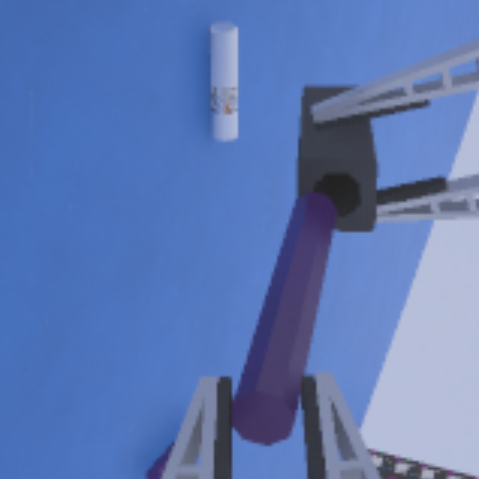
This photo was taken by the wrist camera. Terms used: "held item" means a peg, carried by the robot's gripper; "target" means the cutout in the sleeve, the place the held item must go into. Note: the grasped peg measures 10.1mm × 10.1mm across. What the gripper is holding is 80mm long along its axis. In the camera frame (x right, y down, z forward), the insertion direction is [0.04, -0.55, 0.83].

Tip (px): [314, 212]
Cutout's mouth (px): [337, 195]
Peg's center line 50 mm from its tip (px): [286, 321]
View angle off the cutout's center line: 23°
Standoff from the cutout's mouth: 1 mm
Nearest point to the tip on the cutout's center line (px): [337, 196]
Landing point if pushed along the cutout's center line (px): [314, 211]
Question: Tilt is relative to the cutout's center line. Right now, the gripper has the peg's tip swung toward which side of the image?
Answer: Right
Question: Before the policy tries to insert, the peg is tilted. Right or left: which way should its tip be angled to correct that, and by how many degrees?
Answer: Left, 5 degrees
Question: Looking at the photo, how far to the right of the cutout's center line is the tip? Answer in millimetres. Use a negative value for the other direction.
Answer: -5
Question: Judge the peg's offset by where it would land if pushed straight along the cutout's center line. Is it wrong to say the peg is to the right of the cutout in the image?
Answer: Yes
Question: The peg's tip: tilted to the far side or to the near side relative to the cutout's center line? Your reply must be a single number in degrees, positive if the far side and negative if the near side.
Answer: 0
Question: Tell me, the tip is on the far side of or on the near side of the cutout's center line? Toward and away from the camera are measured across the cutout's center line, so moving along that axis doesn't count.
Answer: Far side
